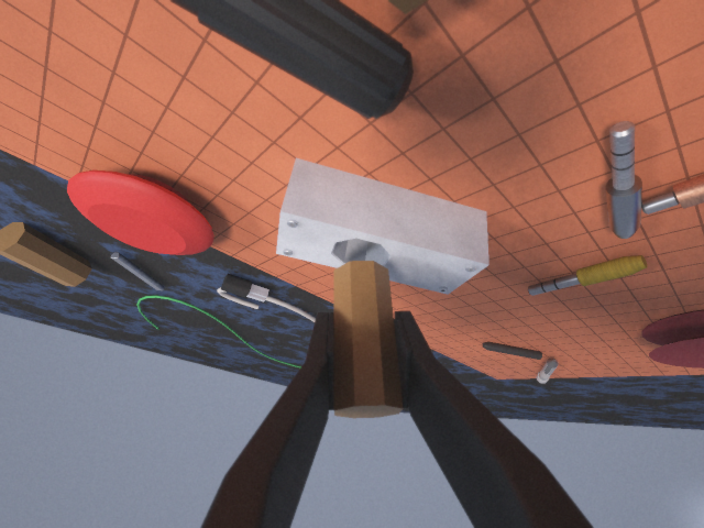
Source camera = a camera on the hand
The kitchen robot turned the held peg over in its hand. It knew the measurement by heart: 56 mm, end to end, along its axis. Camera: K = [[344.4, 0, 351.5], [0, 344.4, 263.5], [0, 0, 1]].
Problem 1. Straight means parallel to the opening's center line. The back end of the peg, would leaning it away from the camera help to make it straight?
Yes
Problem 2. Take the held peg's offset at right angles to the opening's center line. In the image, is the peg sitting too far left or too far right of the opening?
Right
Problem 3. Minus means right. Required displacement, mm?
1.3 mm
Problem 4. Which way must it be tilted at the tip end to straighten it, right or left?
right
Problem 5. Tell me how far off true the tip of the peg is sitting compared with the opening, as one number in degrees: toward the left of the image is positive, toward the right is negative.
10°
